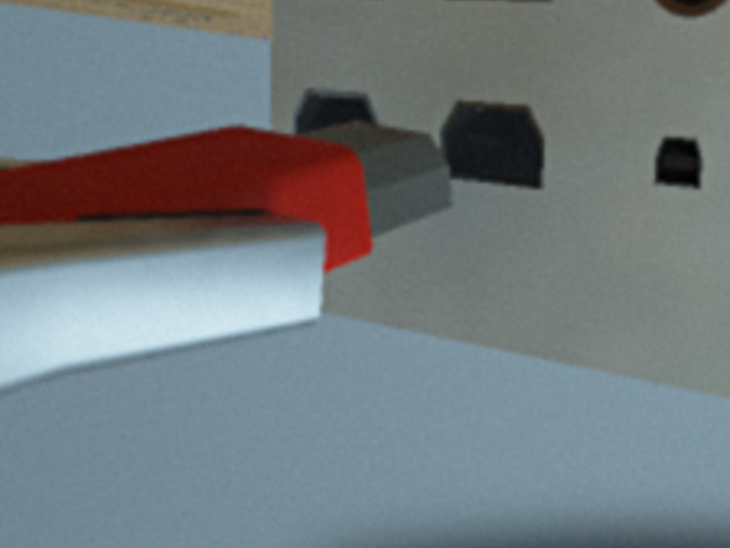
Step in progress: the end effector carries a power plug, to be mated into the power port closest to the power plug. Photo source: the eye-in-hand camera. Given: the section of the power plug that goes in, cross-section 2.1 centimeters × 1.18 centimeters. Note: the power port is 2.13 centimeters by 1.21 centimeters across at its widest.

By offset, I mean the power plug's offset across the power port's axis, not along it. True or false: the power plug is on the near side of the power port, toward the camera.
False
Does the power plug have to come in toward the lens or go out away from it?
in
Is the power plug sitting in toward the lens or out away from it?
out
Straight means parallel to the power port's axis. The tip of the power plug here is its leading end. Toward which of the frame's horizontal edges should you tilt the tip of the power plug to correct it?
Toward the bottom edge
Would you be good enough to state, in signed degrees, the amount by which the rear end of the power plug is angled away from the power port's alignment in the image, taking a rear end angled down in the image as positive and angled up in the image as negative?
+14°
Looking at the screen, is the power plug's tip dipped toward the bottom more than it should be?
No
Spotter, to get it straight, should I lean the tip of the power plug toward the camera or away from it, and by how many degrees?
Toward the camera, 3°
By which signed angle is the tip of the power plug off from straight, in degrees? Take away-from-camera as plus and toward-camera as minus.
+3°
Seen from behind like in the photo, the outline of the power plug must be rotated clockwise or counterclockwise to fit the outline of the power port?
counterclockwise
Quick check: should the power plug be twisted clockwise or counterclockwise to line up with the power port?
counterclockwise
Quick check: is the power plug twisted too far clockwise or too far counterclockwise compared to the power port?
clockwise
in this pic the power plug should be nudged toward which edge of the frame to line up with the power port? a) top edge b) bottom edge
a
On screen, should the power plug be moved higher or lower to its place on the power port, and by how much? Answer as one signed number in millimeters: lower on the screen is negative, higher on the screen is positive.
+3.9 mm
